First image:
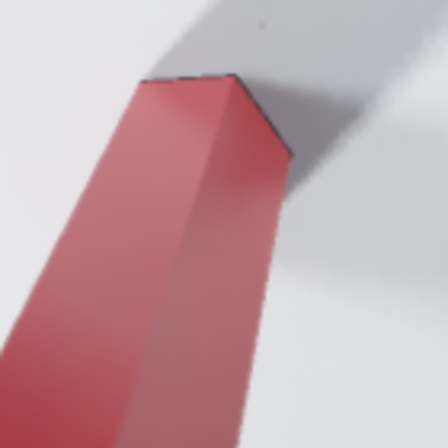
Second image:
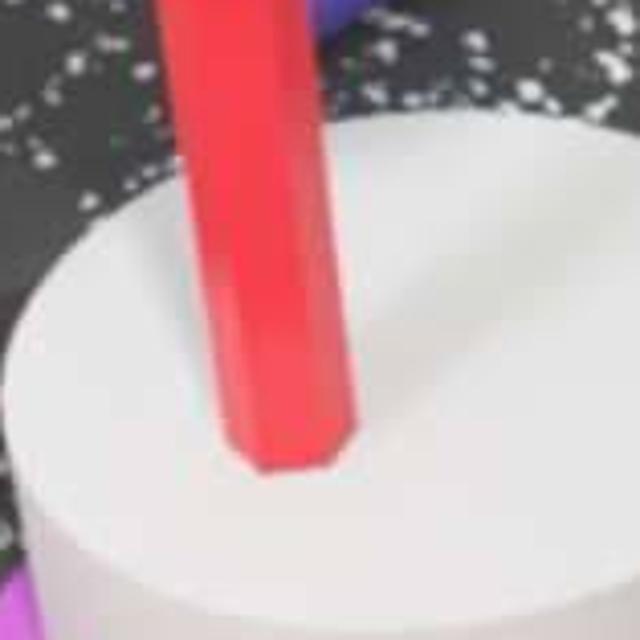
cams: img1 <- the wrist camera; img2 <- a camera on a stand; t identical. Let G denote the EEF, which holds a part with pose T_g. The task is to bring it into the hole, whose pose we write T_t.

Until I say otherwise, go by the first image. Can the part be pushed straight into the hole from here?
Yes. It's lined up and straight, so guide it straight in.
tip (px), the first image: (194, 161)
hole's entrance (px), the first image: (196, 159)
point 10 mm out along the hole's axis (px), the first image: (185, 191)
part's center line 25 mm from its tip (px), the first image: (163, 248)
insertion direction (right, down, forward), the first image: [0.14, -0.12, 0.98]
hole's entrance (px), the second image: (292, 434)
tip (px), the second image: (291, 430)
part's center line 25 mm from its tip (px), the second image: (270, 273)
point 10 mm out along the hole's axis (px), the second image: (284, 372)
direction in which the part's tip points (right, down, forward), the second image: [0.11, 0.79, 0.60]
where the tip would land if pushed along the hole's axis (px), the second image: (291, 434)
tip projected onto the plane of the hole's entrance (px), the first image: (194, 159)
